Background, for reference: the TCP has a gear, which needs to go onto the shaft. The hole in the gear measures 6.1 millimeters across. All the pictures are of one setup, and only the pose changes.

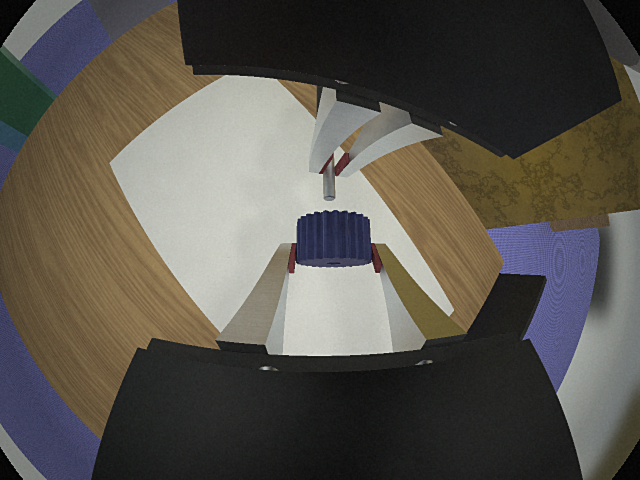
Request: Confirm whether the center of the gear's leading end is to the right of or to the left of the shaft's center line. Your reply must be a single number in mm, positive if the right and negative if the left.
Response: 1.6
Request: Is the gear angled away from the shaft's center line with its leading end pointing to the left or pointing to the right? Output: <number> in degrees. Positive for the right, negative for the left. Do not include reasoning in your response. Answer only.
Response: 0.0
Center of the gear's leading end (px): [333, 222]
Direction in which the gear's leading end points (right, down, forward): [0.00, -0.98, 0.19]

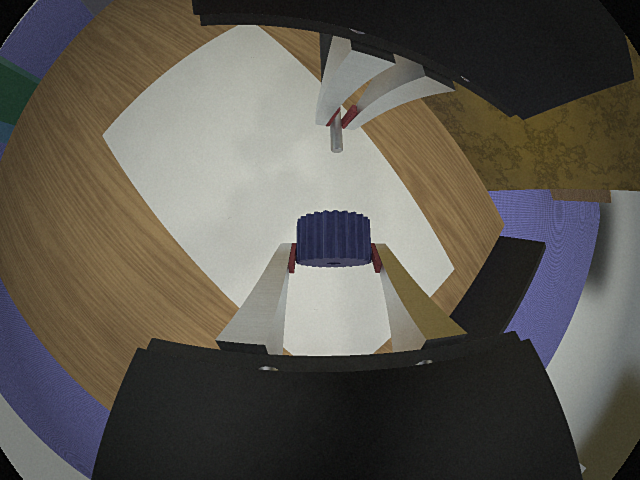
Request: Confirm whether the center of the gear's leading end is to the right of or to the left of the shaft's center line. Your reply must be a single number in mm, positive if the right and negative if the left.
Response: -2.7
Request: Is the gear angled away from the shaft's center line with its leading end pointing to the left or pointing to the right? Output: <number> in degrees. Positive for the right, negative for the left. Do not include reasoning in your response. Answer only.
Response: 0.3
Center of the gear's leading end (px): [333, 222]
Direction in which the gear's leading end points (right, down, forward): [0.00, -0.98, 0.19]

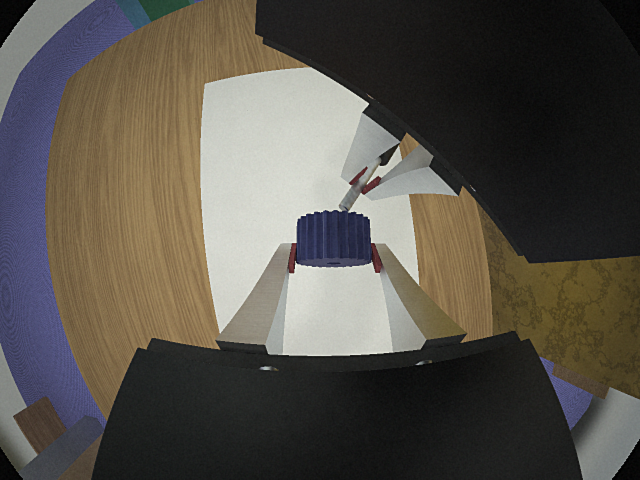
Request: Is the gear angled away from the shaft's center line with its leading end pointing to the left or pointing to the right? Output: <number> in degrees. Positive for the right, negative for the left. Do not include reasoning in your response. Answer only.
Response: -32.9
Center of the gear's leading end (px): [333, 222]
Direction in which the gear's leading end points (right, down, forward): [0.00, -0.98, 0.19]

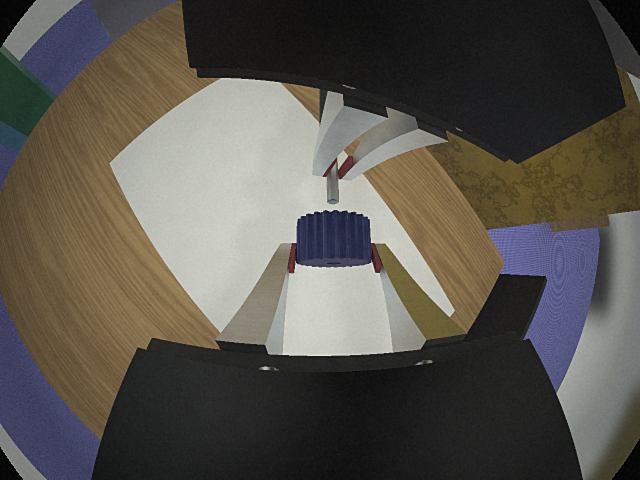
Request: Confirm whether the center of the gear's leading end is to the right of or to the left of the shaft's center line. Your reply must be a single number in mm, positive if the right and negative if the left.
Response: 0.0
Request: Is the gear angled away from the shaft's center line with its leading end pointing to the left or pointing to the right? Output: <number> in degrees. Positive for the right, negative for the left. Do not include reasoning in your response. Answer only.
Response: 0.0
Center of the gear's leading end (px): [333, 222]
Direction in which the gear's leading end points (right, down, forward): [0.00, -0.98, 0.19]

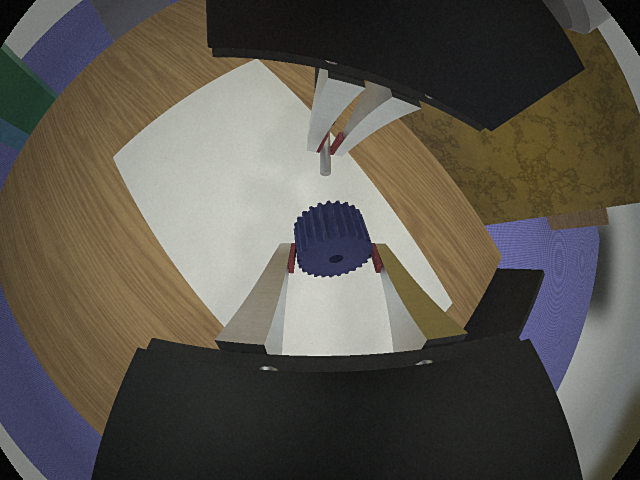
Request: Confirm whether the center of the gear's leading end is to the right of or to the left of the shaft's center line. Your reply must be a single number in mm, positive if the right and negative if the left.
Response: 1.1
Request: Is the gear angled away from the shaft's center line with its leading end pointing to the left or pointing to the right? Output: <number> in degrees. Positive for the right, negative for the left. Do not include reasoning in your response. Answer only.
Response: -9.3
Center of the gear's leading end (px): [328, 225]
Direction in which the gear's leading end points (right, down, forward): [-0.14, -0.81, 0.57]

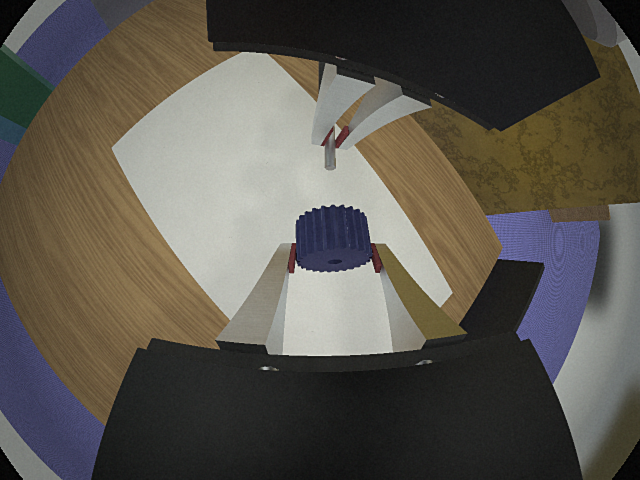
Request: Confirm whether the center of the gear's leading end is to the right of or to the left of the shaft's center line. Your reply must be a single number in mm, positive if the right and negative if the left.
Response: 0.2
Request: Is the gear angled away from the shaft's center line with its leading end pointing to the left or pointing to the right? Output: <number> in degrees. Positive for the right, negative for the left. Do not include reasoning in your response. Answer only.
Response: -4.3
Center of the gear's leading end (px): [331, 223]
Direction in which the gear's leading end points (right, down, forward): [-0.05, -0.93, 0.37]

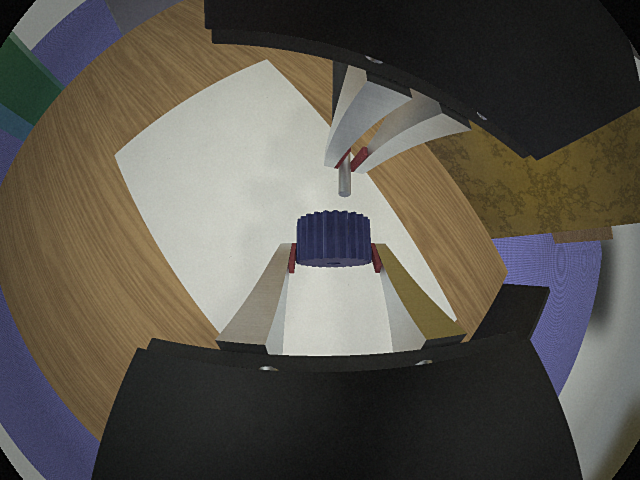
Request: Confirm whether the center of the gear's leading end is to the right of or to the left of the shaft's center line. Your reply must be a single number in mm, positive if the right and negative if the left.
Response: -4.7
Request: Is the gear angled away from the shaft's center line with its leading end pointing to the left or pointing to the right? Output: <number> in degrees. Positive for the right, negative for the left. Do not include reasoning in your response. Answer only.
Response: -2.3
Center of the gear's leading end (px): [333, 222]
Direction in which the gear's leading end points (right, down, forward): [0.00, -0.98, 0.19]

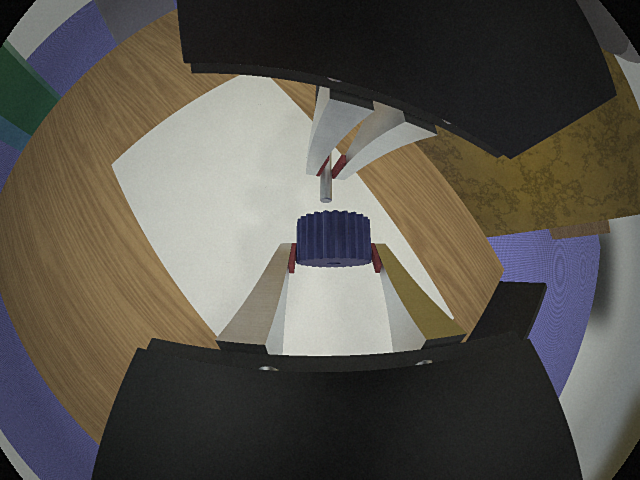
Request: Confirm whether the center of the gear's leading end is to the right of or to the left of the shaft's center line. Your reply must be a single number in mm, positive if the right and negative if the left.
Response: 3.3
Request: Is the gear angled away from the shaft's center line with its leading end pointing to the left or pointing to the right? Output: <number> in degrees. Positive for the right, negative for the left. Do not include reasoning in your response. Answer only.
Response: -0.6
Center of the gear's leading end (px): [333, 222]
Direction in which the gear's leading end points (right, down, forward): [0.00, -0.98, 0.19]
